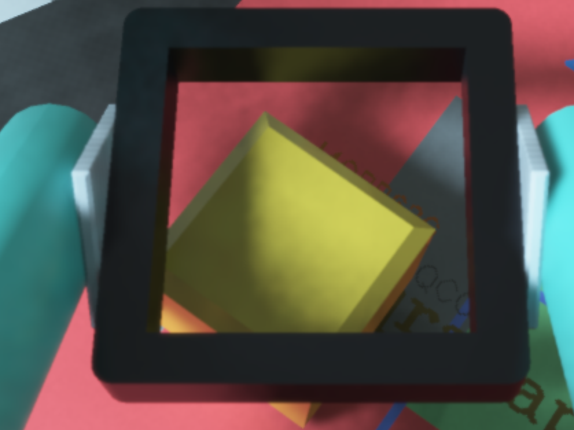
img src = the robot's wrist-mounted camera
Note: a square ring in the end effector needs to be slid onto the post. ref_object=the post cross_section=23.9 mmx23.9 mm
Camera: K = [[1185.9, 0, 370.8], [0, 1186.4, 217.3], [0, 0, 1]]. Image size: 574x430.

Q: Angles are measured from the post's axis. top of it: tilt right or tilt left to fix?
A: right

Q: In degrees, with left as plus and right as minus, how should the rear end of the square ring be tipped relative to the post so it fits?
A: -6°

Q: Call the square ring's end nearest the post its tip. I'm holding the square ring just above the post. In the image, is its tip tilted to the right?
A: Yes

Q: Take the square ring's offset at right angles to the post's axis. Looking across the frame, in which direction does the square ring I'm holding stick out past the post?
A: To the right.

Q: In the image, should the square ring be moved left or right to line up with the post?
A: Left

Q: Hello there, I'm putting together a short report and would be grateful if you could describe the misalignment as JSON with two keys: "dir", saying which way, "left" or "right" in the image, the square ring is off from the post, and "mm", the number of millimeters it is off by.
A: {"dir": "right", "mm": 2.7}

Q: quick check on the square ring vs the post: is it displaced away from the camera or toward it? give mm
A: away from the camera, 1.5 mm

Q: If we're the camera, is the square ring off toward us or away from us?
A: away from us

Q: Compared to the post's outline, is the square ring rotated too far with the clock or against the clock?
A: against

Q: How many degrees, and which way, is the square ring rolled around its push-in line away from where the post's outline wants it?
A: 35° counterclockwise.

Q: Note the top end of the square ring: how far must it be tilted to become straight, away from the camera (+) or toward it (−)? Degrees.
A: -4°

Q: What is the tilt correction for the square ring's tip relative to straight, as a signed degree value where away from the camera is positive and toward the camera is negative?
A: +4°

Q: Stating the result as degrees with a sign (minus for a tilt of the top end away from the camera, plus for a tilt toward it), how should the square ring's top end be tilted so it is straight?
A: +4°
